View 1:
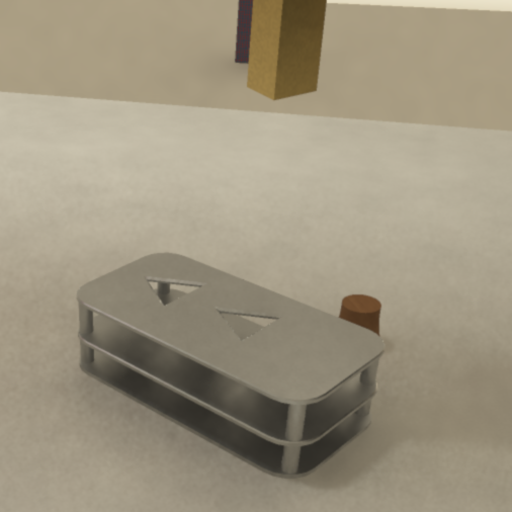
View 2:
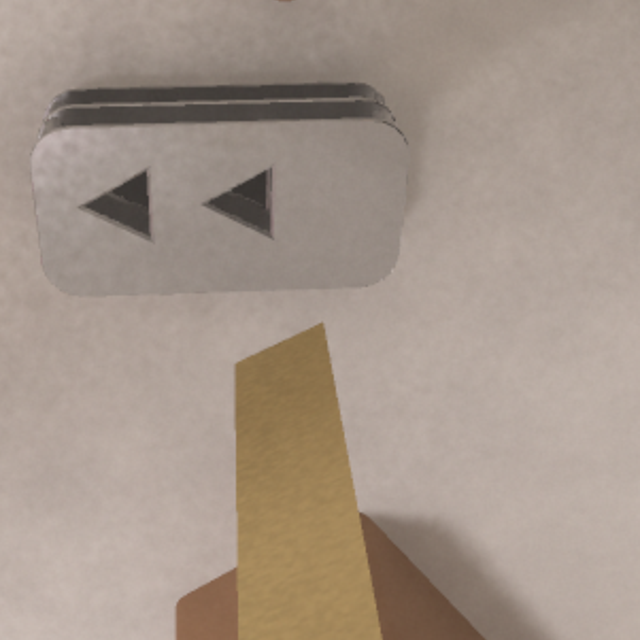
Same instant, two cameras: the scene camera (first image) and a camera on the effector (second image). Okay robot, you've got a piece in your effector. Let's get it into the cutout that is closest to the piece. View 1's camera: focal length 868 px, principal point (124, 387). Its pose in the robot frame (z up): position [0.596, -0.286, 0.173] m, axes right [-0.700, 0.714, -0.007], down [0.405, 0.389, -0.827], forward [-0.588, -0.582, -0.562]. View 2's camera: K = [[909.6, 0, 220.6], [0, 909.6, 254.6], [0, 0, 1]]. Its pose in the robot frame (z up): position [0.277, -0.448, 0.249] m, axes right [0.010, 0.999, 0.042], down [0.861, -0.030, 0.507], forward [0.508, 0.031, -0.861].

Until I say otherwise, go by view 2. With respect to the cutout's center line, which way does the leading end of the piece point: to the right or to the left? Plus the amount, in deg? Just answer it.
2° right
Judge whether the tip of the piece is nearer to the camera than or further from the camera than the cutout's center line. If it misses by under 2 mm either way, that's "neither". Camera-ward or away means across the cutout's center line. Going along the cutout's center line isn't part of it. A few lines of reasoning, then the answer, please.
View 2: leading end at (291, 364), cutout at (249, 202)
View 1: leading end at (278, 92), cutout at (246, 320)
Let g be the gap along the axis, d the offset away from view 2's camera, and s the offset to the right in view 2
s ≈ 3.5 mm
In view 2 it looks 33.3 mm out along the axis: 0.46 g + 0.89 d - 0.01 s = 33.3
In view 1 it looks 64.5 mm out along the axis: 0.87 g - 0.44 d - 0.22 s = 64.5
Solving: g = 74.5 mm, d = -1.0 mm
=> neither
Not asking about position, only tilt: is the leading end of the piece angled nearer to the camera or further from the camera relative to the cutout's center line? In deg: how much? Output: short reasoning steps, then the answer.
Leading end at (291, 364)
50 mm back along its center line: (312, 546)
If it were straight, that would be at (327, 562)
The difference has a component of 17.3 px nearer to the camera
At about 4.5 px/mm, that's 17.3 / 4.5 = 3.8 mm
Its back end leans asin(3.8 / 50) = 4° that way, so its leading end points further from the camera
=> 4° further
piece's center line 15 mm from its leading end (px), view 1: (284, 35)
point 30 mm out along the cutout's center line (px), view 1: (253, 236)
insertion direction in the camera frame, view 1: [0.01, 0.83, 0.56]
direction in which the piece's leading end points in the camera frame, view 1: [-0.01, 0.87, 0.49]
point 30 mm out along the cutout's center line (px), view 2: (258, 259)
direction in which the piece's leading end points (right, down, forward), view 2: [0.01, -0.45, 0.89]
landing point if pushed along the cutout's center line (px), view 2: (261, 196)
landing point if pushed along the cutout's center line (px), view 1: (257, 322)
